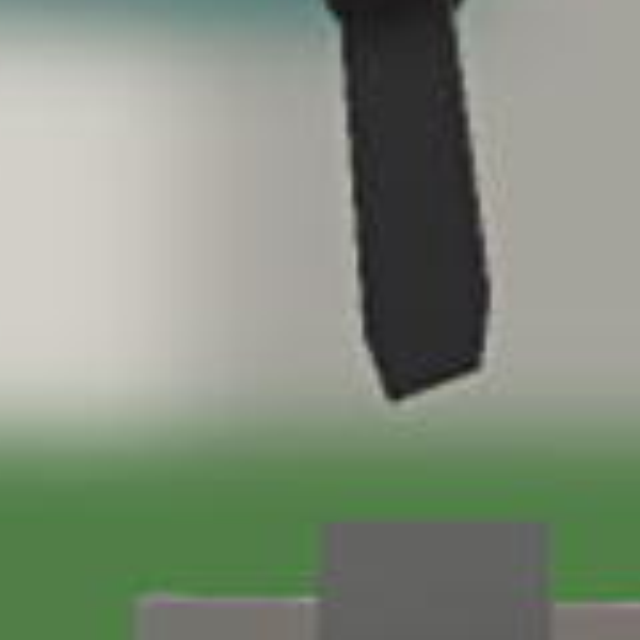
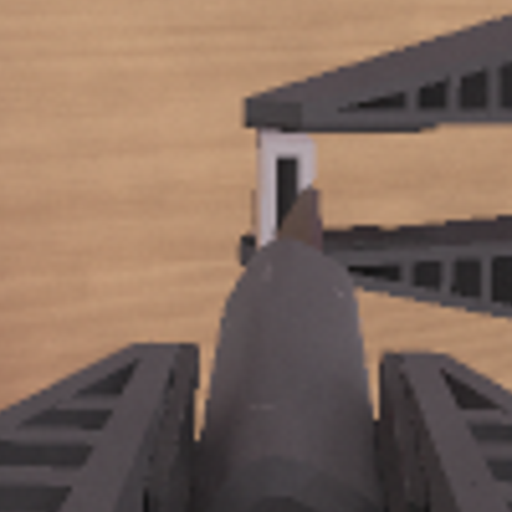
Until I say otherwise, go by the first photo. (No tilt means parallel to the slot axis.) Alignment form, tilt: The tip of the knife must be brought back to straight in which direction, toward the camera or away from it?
The tip must be brought back 3° away from the camera.
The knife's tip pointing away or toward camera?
toward
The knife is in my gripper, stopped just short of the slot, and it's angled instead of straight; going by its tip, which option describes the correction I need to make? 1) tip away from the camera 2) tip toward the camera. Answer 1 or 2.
1
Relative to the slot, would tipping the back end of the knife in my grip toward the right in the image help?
Yes
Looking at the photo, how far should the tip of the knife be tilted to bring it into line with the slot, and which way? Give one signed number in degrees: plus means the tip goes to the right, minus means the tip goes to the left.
-5°
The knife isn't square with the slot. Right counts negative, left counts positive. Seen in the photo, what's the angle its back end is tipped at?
5°
